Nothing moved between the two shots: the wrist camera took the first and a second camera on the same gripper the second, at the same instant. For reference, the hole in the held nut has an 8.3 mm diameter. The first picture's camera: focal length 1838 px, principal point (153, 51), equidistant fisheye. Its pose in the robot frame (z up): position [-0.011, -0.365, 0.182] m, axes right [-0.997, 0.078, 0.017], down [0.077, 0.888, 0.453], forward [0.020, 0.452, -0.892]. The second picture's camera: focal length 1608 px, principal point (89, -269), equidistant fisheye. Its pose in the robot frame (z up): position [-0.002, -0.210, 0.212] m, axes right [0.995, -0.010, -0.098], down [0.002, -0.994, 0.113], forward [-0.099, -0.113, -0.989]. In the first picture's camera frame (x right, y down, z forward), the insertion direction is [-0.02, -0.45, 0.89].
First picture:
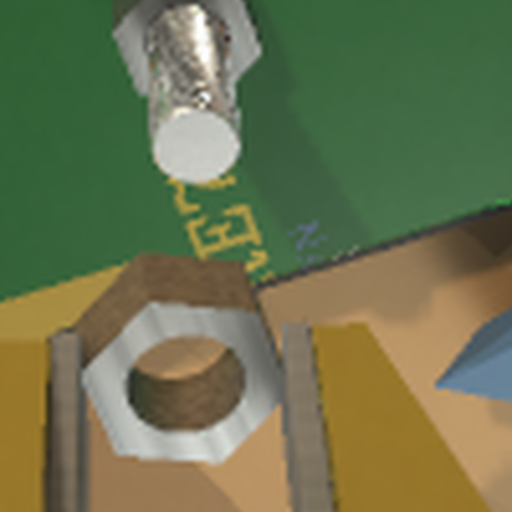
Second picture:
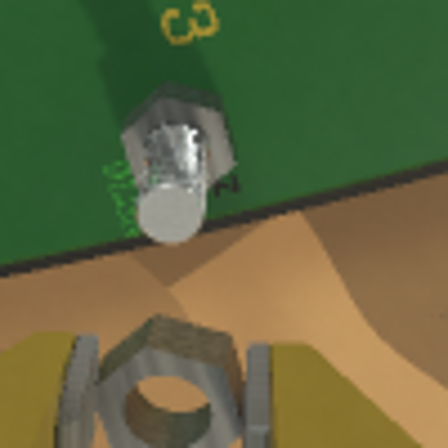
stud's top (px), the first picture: (195, 146)
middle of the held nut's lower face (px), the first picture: (175, 331)
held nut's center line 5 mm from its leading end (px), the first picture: (183, 370)
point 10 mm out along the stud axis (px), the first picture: (200, 207)
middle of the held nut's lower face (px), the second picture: (177, 376)
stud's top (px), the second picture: (169, 214)
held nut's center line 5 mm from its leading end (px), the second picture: (169, 403)
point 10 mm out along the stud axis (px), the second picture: (165, 251)
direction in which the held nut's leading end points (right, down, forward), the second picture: [0.18, -0.14, 0.97]
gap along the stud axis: 31.9 mm
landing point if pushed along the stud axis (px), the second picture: (190, 241)
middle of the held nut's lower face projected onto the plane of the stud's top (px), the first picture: (165, 115)
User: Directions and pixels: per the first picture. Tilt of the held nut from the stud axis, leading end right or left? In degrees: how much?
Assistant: 5° left
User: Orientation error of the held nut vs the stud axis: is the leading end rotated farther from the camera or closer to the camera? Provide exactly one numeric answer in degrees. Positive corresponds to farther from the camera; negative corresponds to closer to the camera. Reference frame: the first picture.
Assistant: 2
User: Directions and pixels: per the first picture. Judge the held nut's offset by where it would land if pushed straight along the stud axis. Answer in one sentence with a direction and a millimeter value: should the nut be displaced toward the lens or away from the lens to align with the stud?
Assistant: It should be displaced 3.3 mm away from the lens.
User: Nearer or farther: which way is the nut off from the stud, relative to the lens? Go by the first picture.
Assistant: Nearer
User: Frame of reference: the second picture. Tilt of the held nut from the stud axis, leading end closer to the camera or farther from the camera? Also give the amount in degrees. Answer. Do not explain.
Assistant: 2° closer
